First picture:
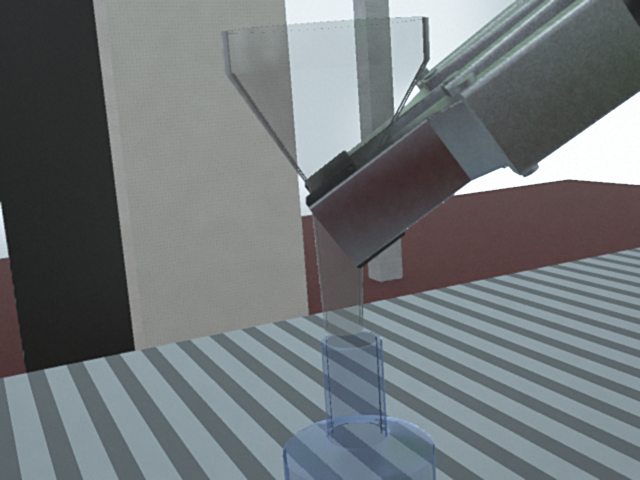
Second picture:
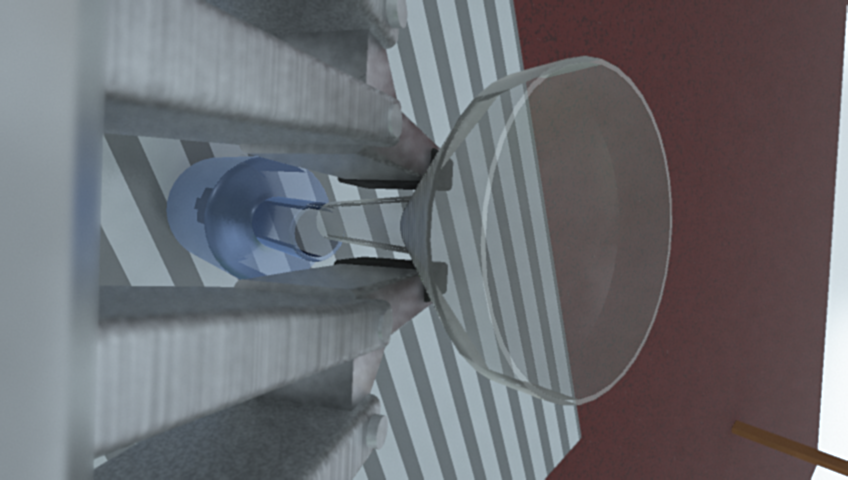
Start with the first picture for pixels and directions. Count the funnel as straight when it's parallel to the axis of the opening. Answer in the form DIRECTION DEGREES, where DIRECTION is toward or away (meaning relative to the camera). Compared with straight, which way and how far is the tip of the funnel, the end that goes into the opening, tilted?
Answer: away 4

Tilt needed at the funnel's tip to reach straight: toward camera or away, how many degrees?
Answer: Toward, 4°

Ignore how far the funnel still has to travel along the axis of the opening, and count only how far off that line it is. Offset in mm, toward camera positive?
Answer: 3.9 mm

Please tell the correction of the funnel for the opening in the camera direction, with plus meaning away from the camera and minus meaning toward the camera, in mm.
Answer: +3.9 mm

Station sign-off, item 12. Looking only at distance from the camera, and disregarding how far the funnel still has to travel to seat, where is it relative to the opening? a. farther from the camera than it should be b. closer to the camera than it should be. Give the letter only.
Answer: b

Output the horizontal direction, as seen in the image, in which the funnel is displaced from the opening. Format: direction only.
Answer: left
